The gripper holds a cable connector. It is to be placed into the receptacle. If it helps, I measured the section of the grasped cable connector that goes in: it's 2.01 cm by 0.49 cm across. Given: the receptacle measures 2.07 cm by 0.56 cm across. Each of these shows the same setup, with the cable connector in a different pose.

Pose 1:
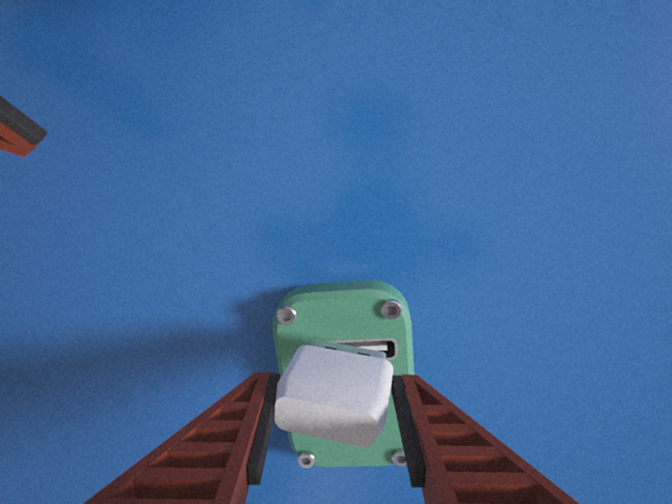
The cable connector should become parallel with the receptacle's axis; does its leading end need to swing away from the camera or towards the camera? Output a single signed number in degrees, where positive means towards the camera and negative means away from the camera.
-1.0
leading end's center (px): x=348, y=353
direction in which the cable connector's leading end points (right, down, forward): [0.20, -0.28, 0.94]
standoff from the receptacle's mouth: 9 mm

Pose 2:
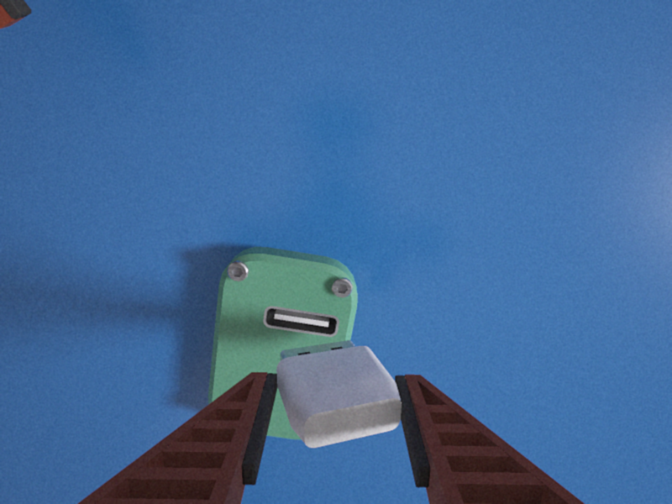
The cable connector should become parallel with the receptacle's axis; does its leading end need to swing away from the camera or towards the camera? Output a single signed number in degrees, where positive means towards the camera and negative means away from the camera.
-0.3
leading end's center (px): x=316, y=352
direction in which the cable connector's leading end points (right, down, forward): [-0.32, -0.30, 0.90]
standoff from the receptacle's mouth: 12 mm

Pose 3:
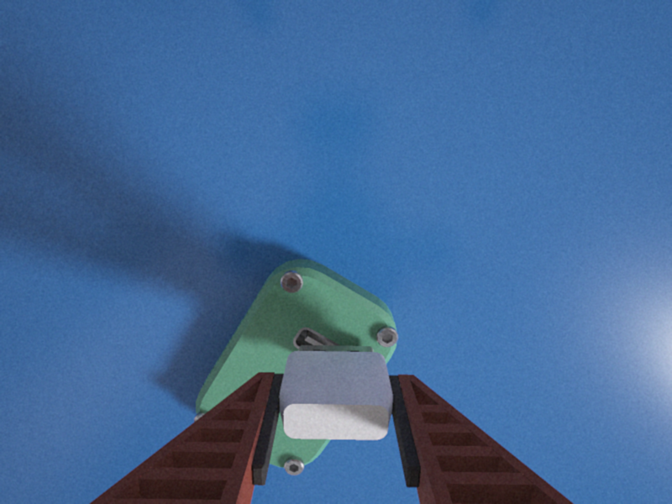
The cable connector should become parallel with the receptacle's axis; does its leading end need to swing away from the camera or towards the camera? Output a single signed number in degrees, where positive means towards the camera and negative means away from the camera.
0.0
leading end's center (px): x=336, y=353
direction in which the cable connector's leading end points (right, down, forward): [0.00, -0.27, 0.96]
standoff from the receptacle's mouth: 2 mm
